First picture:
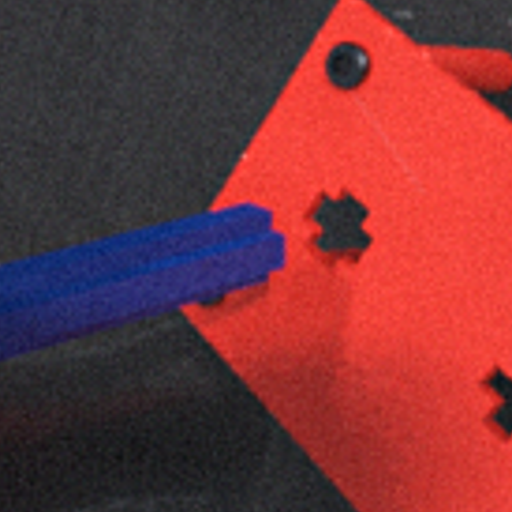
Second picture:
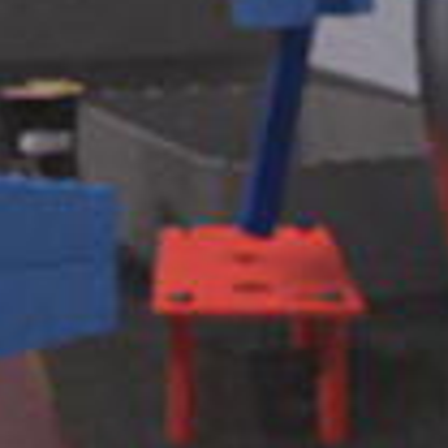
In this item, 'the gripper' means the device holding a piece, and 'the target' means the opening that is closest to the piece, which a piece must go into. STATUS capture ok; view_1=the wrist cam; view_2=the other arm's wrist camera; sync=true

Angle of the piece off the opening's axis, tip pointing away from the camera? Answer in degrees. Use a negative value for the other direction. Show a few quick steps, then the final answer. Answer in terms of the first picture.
If it were straight, the piece would be seen about 38° from end-on
It's seen about 47° from end-on
Its rear end leans 47 - 38 = 9° further from the camera, so its tip points nearer to the camera
=> -9
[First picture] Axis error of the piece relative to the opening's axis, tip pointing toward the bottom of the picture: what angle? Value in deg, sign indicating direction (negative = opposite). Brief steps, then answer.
Tip at (261, 240)
30 mm back along its center line: (23, 306)
If it were straight, that would be at (47, 259)
The difference has a component of 45.9 px toward the bottom of the picture
At about 11.31 px/mm, that's 45.9 / 11.31 = 4.1 mm
Its rear end leans asin(4.1 / 30) = 8° that way, so its tip points toward the top of the picture
=> -8
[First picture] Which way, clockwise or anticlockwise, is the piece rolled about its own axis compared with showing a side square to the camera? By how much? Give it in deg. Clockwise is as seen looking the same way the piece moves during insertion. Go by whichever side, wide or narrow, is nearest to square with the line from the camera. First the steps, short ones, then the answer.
Across its tip, its midline runs from (259, 274) to (263, 205)
Square to the camera, that would run from (271, 276) to (250, 204)
So it's rolled about 27° clockwise
=> 27° clockwise
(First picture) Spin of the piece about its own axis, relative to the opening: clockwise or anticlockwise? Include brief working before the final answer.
Across its tip, its midline runs from (259, 274) to (263, 205)
Matched to the opening, that would run from (248, 266) to (274, 212)
So it's rolled about 26° anticlockwise
=> Anticlockwise
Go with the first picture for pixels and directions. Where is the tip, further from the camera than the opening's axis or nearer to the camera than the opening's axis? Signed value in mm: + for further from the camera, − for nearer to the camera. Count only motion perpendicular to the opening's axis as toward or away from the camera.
+1.4
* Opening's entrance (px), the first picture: (336, 229)
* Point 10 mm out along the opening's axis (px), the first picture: (278, 233)
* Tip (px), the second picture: (255, 236)
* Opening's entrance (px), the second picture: (250, 287)
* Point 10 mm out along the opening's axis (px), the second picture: (249, 241)
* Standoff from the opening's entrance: 11.2 mm
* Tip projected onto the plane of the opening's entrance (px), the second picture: (256, 288)
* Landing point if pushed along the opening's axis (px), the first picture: (326, 234)
